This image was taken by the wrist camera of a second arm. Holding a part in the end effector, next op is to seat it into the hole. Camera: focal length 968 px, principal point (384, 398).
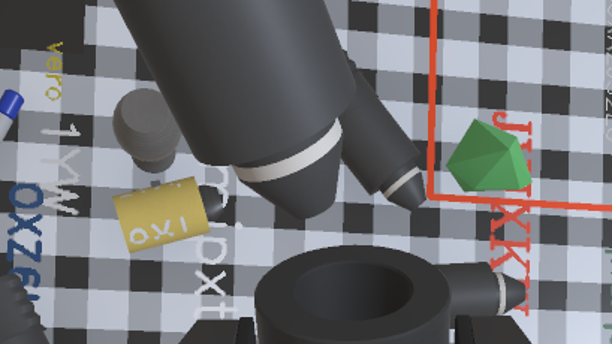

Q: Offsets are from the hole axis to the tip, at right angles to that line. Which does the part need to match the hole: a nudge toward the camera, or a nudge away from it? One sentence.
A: It needs a nudge toward the camera.
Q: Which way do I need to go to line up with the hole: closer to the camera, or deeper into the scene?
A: Closer to the camera.
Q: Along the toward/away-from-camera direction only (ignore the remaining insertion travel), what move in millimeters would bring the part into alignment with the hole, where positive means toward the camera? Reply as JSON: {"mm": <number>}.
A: {"mm": 4.4}
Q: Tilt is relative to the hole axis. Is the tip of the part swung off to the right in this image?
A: Yes.
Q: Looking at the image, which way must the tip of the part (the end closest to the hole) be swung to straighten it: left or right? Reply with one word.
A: left
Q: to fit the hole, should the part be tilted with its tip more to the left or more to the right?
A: left
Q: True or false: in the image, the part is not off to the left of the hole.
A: False
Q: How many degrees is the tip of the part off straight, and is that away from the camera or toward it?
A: 2°, away from the camera
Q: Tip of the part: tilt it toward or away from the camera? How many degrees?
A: Toward, 2°
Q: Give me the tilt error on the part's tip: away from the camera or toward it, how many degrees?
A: Away from the camera, 2°
